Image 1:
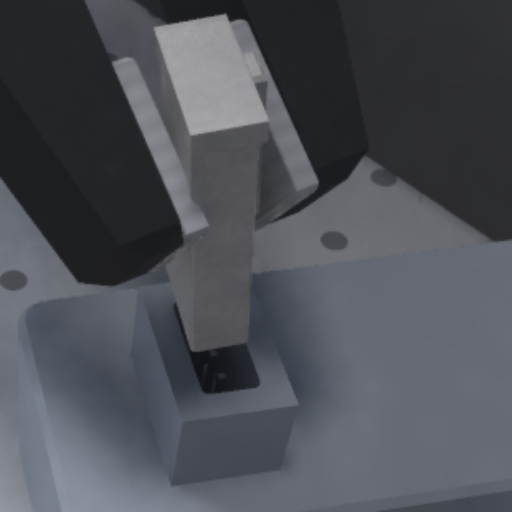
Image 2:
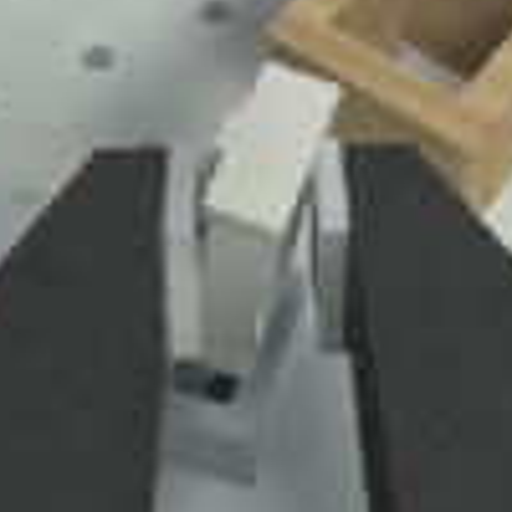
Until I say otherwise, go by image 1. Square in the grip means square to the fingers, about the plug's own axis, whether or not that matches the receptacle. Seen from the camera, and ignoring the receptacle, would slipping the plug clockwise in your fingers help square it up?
No

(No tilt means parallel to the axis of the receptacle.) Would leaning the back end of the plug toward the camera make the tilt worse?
Yes

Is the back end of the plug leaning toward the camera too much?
Yes

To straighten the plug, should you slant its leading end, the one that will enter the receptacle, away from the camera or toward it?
toward

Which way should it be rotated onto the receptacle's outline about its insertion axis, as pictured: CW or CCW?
CCW

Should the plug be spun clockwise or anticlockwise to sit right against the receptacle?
anticlockwise

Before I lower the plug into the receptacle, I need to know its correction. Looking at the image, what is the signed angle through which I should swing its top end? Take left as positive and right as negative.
-6.1°

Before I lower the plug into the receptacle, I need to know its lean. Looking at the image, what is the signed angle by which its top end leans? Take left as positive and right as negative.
6.1°

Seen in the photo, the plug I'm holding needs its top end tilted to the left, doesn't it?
No

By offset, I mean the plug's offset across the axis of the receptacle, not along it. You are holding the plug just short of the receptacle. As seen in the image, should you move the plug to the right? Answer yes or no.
Yes

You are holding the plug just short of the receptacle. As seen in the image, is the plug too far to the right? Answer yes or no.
No
